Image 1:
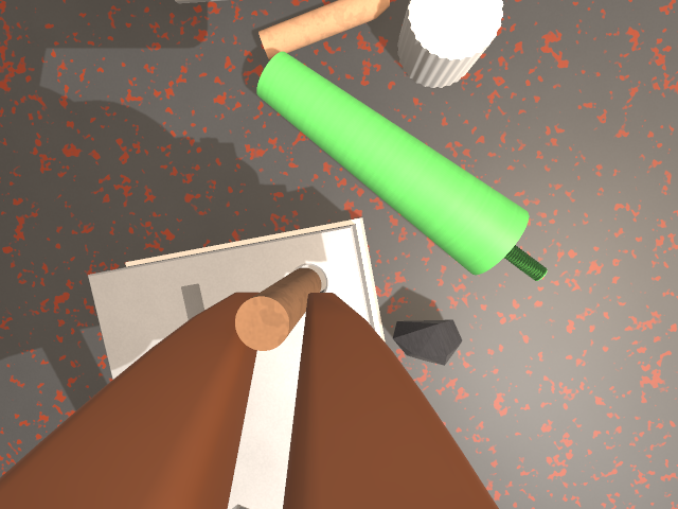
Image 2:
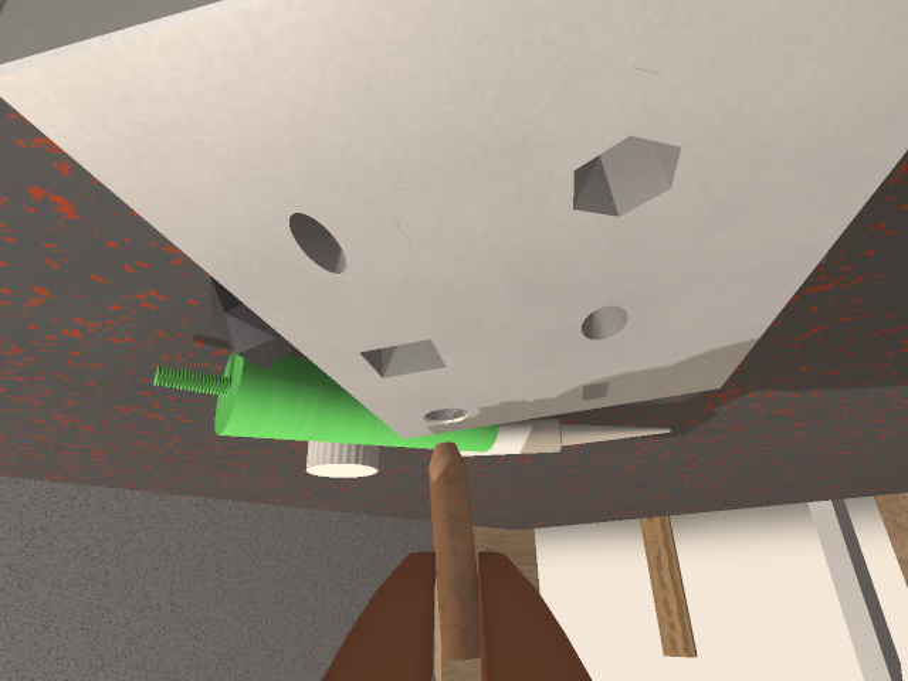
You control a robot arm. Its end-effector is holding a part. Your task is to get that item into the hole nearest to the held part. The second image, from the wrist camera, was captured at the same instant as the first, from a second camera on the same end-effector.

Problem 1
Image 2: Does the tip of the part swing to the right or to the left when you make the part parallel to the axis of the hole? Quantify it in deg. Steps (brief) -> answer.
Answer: Tip at (445, 444)
30 mm back along its center line: (456, 571)
If it were straight, that would be at (457, 571)
The difference has a component of 1.1 px to the left
At about 4.28 px/mm, that's 1.1 / 4.28 = 0.3 mm
Its rear end leans asin(0.3 / 30) = 1° that way, so its tip points to the right
So: 1 degree left
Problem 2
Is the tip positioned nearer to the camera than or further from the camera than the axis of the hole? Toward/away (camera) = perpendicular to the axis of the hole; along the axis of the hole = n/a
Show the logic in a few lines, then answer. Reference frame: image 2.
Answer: Image 2: tip at (445, 444), hole at (446, 416)
Image 1: tip at (308, 281), hole at (308, 282)
Let g be the gap along the axis, d the offset away from image 2's camera, and s the offset to the right in image 2
s ≈ -1.2 mm
In image 2 it looks 7.3 mm out along the axis: 0.95 g + 0.31 d = 7.3
In image 1 it looks -0.2 mm out along the axis: 0.25 g - 0.69 d + 0.68 s = -0.2
Solving: g = 7.1 mm, d = 1.7 mm
So: Further
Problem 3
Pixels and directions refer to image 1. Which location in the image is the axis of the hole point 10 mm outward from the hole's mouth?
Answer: (302, 289)
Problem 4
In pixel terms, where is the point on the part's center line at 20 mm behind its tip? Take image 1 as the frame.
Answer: (294, 294)
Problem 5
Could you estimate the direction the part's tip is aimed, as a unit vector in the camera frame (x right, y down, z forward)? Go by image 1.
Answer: [0.08, -0.08, 0.99]
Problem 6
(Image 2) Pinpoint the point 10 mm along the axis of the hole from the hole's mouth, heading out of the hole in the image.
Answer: (450, 453)
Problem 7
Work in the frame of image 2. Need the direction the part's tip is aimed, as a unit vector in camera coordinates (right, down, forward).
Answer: [-0.10, -0.90, 0.43]
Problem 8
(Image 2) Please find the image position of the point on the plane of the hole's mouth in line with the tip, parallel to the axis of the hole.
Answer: (442, 418)
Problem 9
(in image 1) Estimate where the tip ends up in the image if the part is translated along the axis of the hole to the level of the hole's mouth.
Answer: (312, 277)
